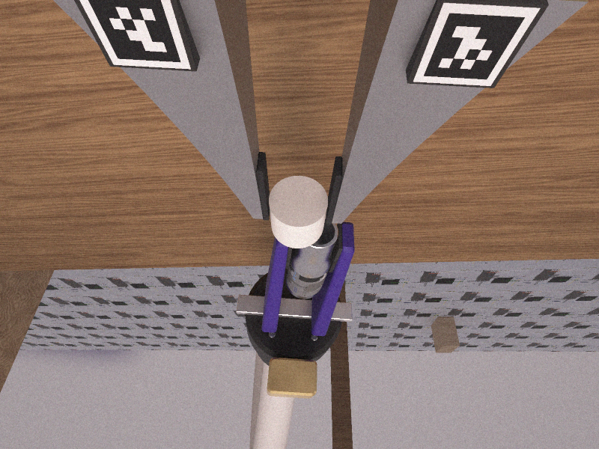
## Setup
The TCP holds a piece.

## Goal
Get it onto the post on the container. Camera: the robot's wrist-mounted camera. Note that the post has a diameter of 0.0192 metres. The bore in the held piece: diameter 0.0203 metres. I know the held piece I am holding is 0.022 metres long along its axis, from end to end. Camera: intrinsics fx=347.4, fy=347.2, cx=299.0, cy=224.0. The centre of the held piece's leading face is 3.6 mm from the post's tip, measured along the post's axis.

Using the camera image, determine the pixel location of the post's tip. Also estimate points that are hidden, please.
(318, 230)
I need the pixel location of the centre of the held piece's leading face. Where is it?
(297, 224)
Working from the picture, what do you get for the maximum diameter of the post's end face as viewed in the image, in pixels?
40
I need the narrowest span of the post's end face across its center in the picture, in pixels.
34
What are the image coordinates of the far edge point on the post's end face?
(322, 214)
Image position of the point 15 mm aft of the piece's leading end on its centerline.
(298, 209)
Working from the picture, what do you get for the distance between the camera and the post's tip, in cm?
16.8 cm
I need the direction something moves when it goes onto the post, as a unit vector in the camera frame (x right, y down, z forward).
[-0.10, 0.51, 0.85]
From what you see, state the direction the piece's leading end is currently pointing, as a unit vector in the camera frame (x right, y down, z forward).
[-0.02, 0.45, 0.89]
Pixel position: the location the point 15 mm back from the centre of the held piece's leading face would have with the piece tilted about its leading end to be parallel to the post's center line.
(300, 206)
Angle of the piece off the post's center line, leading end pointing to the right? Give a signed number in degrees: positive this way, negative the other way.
3.2
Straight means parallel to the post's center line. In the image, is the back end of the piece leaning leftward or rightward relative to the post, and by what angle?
Leftward, 3.2°
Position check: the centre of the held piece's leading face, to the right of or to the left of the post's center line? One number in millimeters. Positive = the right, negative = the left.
-11
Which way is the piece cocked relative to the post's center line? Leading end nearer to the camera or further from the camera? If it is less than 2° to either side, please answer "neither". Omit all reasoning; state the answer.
further
